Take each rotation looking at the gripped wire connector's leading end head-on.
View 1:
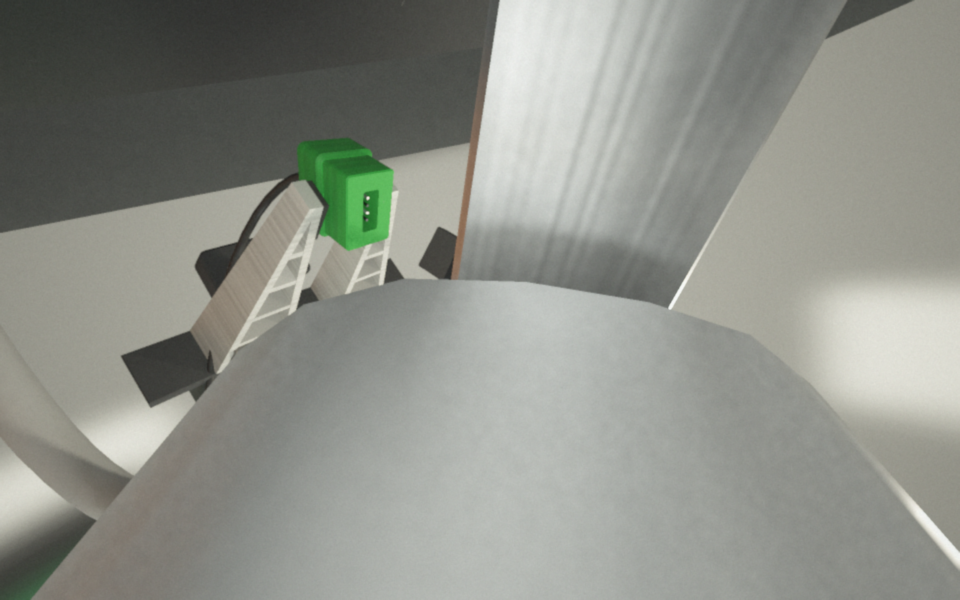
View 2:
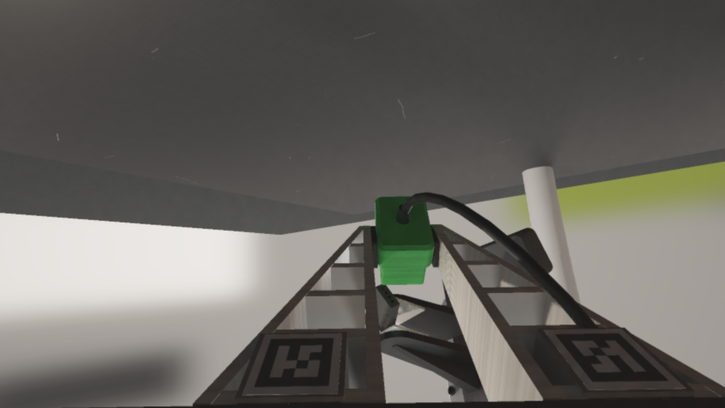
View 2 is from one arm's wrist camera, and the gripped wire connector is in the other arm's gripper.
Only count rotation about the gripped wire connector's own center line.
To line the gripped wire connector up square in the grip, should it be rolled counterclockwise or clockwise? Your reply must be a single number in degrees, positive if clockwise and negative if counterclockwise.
30
